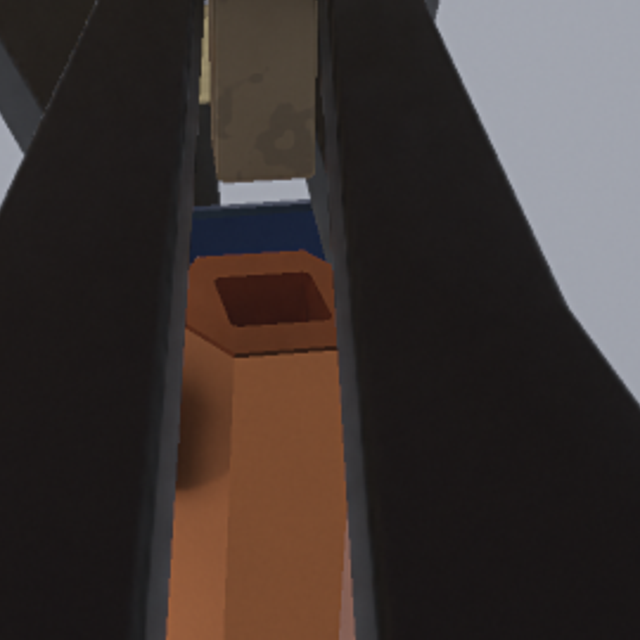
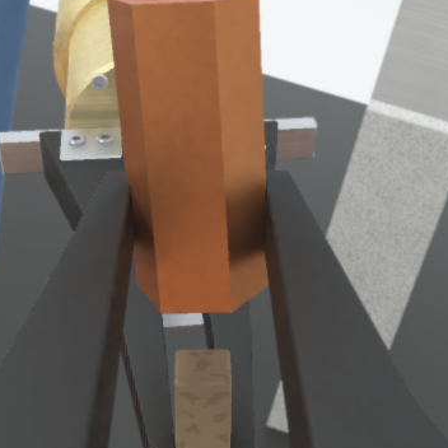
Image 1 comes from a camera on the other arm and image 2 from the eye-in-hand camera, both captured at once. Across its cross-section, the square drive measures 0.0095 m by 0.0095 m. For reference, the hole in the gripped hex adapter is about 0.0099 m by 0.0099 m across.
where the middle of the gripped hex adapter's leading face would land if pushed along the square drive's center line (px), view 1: (270, 198)
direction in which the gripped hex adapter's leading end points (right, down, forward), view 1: [0.04, -0.97, -0.25]
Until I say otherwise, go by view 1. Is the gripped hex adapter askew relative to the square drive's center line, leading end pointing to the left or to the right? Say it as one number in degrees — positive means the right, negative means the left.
3
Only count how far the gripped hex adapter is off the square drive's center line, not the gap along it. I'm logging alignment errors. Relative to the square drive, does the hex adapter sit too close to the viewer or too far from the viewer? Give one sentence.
It sits too close to the viewer.
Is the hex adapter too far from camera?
No
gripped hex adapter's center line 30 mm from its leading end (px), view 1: (259, 566)
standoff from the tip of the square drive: 11 mm
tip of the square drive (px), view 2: (203, 364)
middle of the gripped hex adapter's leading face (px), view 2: (203, 286)
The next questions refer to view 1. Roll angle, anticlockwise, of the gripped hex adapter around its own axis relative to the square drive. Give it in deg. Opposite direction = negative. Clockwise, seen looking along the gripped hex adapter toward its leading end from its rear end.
-7
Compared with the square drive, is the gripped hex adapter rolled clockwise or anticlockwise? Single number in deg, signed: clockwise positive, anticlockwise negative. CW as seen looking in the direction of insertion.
7
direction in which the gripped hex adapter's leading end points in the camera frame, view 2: [0.05, 0.92, 0.39]
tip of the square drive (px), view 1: (262, 159)
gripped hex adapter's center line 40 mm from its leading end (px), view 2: (186, 51)
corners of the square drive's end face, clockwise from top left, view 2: (179, 349), (226, 349), (228, 380), (178, 381)
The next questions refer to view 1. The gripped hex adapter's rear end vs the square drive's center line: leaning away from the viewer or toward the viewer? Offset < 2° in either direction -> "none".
toward
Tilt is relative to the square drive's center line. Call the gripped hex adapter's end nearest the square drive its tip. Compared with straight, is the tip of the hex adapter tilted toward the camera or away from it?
The tip is tilted 7° away from the camera.
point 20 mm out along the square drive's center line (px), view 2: (202, 265)
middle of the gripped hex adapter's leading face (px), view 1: (271, 298)
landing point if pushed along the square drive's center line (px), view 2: (203, 338)
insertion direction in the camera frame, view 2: [-0.02, 0.87, 0.49]
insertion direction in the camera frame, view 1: [-0.01, -0.93, -0.37]
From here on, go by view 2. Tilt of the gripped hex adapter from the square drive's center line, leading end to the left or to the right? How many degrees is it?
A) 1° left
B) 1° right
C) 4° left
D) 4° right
D
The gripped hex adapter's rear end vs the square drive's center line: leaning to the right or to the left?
left
